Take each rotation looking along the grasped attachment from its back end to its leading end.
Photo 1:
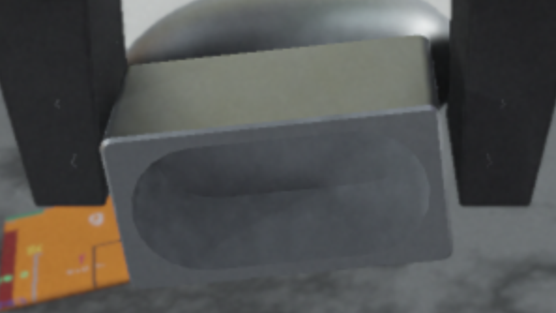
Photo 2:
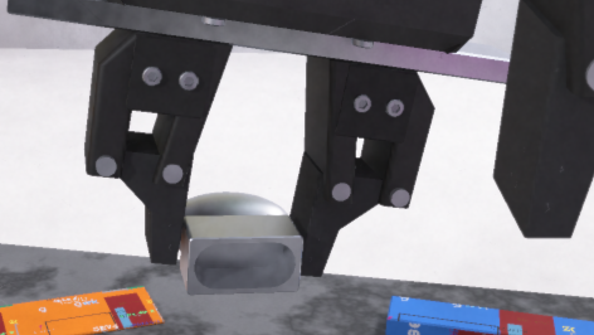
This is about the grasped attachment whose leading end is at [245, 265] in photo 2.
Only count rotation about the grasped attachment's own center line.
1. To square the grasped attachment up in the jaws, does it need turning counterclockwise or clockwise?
Counterclockwise
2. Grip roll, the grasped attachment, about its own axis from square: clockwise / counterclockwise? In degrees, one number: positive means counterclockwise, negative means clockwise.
-7
